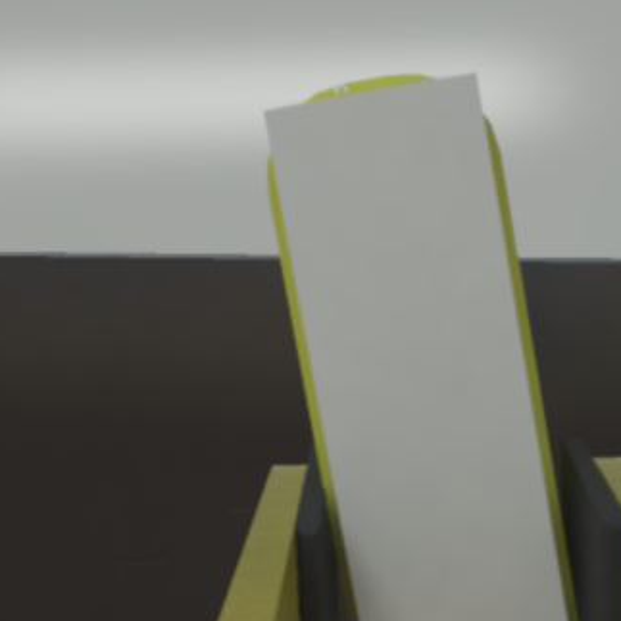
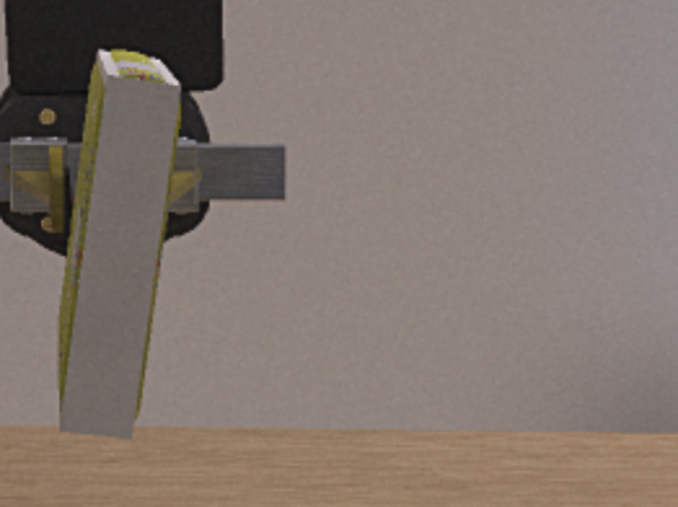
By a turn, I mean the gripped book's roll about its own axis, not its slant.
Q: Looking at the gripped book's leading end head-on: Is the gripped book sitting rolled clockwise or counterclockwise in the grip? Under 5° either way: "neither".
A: Clockwise
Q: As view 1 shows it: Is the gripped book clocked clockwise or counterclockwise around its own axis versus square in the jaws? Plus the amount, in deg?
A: 8.2° counterclockwise
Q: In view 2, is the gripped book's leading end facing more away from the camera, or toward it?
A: Toward
